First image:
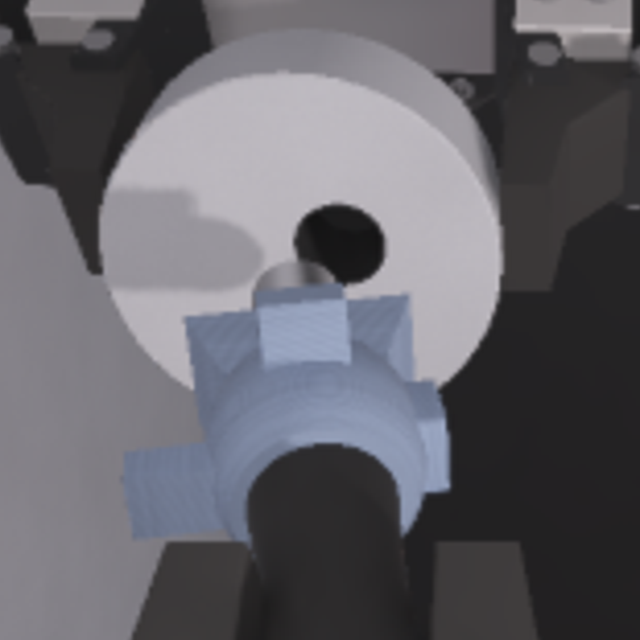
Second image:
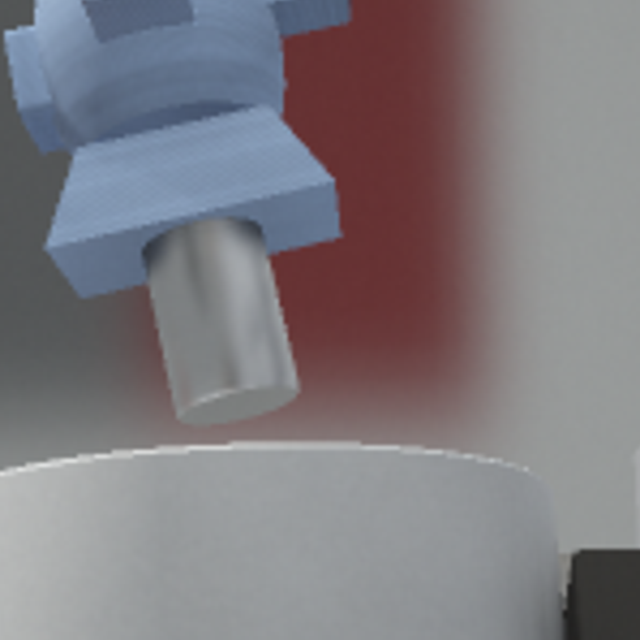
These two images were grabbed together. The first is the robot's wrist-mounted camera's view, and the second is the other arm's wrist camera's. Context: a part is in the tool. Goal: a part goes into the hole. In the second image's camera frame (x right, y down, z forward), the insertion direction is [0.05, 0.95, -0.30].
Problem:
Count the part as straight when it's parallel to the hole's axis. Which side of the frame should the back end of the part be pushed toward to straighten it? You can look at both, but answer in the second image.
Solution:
Right
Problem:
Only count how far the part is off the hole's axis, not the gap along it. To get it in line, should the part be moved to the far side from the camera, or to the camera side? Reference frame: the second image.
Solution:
To the camera side, 2.1 mm.
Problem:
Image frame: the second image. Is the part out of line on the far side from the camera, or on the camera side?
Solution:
On the far side from the camera, 2.1 mm.
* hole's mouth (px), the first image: (340, 245)
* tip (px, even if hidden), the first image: (295, 297)
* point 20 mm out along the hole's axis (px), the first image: (322, 319)
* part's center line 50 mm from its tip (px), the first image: (326, 528)
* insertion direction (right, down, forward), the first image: [0.01, -0.51, 0.86]
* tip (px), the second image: (239, 406)
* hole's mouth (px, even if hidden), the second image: (181, 506)
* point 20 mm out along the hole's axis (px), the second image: (180, 290)
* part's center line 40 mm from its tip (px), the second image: (153, 24)
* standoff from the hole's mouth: 9.5 mm
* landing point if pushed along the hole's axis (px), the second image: (240, 509)
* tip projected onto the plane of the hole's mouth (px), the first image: (305, 263)
